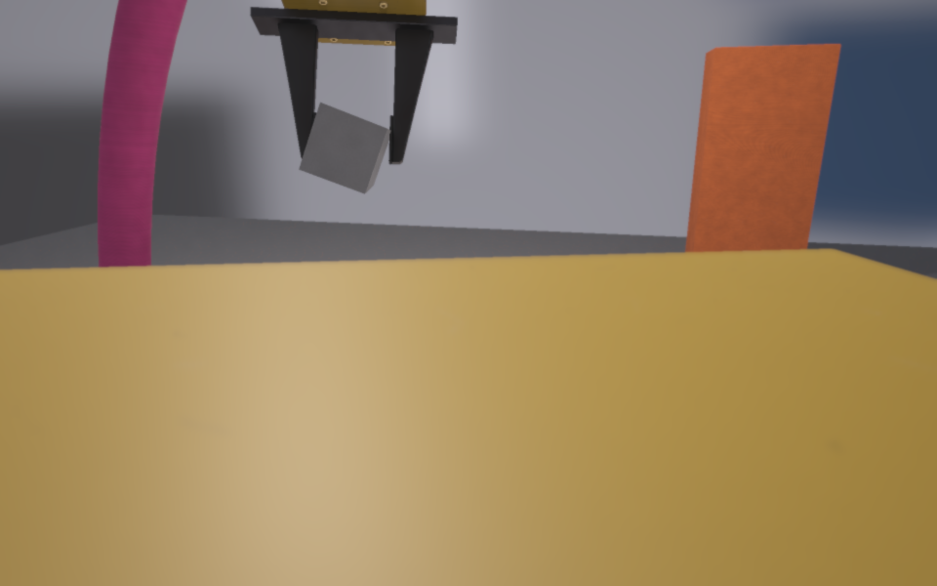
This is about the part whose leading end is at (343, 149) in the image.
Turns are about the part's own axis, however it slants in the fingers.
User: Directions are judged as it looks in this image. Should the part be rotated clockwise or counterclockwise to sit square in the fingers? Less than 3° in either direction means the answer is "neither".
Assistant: Counterclockwise
